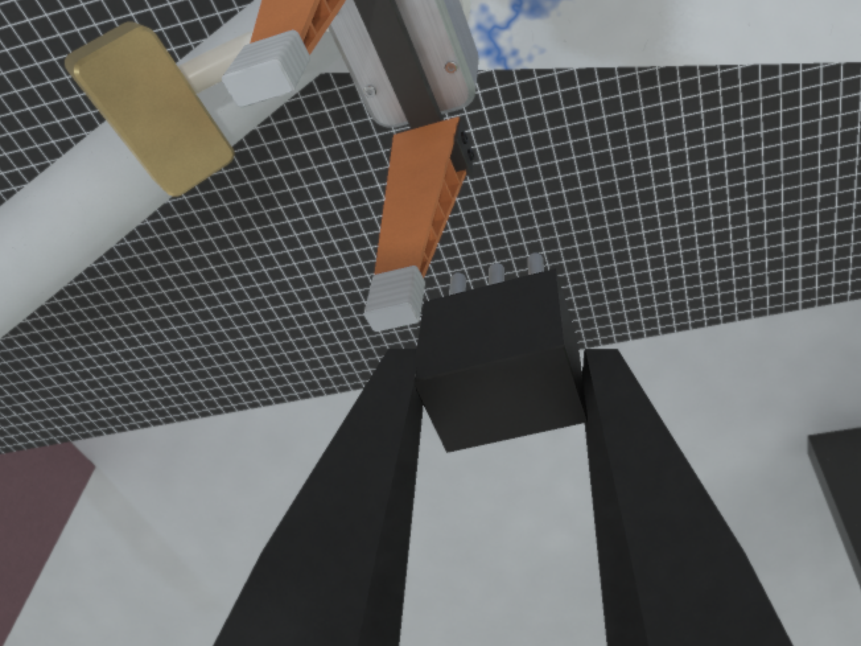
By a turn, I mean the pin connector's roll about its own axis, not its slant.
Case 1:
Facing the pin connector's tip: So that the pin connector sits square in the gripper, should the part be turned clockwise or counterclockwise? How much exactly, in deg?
Counterclockwise, 17°

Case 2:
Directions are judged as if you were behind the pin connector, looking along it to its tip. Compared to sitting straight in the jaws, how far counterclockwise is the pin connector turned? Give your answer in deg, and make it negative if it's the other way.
17

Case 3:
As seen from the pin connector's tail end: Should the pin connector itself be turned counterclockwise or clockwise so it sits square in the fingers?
Clockwise
